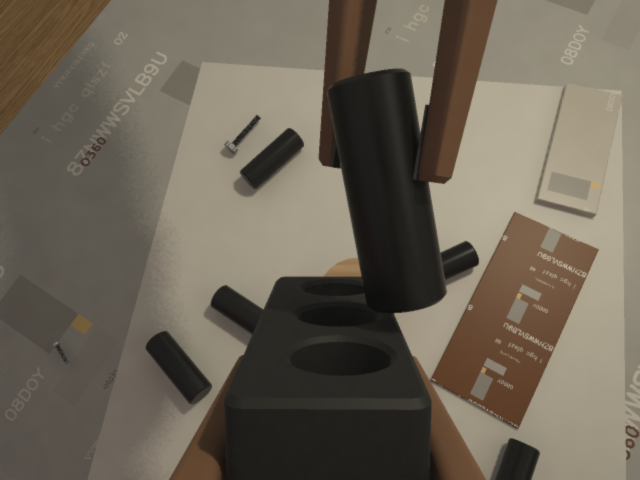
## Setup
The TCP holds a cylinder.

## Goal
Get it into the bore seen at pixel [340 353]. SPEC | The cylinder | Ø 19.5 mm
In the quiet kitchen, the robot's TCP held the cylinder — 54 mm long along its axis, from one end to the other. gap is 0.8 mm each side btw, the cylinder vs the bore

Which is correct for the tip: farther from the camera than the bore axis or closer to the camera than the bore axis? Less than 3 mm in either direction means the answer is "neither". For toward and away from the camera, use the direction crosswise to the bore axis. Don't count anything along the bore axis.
Farther

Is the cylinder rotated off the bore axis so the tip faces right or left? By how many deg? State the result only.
Right, 11°

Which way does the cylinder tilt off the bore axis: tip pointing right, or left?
Right

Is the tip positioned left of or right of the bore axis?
Right

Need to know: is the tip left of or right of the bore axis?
Right
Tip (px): (406, 301)
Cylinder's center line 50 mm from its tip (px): (370, 94)
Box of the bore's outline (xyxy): [289, 336, 391, 373]
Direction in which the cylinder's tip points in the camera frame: [0.19, 0.97, 0.14]
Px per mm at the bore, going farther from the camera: 1.7
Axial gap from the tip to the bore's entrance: 6.0 mm
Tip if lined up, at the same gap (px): (340, 325)
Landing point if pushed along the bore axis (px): (406, 324)
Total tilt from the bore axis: 11°
